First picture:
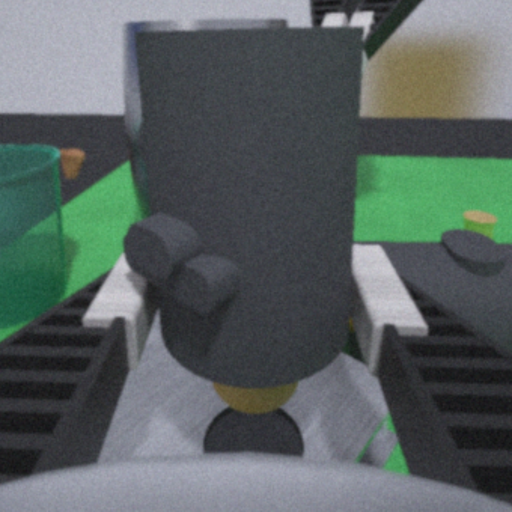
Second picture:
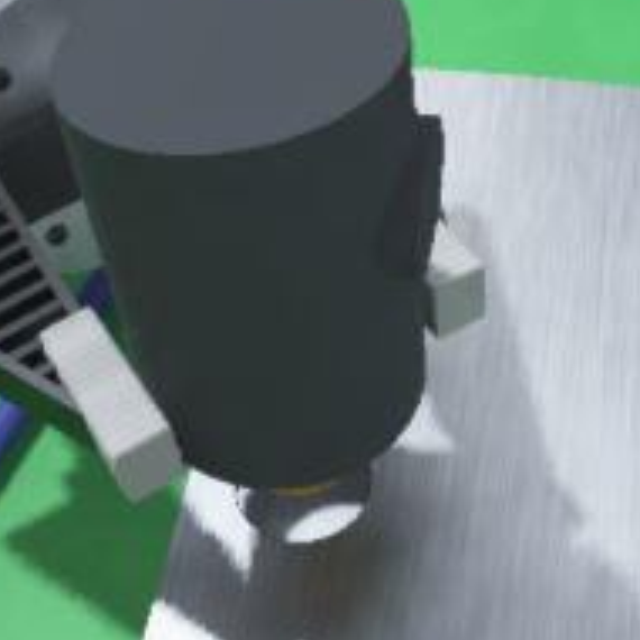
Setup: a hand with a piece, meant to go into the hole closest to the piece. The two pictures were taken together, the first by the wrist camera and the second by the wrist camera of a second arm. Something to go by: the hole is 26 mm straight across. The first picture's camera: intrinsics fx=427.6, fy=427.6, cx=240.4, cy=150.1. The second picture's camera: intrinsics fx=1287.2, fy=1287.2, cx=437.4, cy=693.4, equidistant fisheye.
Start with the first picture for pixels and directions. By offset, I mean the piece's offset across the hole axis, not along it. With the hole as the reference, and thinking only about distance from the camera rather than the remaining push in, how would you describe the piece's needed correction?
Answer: Closer to the camera
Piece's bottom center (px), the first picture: (255, 378)
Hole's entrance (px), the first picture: (253, 442)
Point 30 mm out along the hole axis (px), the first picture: (251, 347)
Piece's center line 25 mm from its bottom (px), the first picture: (253, 295)
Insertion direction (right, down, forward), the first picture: [0.02, 0.96, 0.27]
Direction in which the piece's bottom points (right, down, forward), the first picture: [0.02, 0.96, 0.27]
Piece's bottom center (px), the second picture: (299, 445)
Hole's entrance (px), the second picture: (302, 483)
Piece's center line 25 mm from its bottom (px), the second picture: (282, 355)
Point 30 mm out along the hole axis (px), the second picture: (283, 384)
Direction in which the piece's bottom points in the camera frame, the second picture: [0.02, 0.43, 0.90]
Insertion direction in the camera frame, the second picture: [0.02, 0.43, 0.90]
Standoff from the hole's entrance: 17.0 mm
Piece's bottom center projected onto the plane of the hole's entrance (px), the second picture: (309, 498)
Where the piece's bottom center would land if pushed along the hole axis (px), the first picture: (256, 429)
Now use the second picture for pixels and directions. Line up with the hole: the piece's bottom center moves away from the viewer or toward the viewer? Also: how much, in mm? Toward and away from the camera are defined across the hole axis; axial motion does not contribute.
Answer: Away, 3.9 mm
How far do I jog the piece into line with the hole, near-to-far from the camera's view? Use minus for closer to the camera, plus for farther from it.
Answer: +3.9 mm
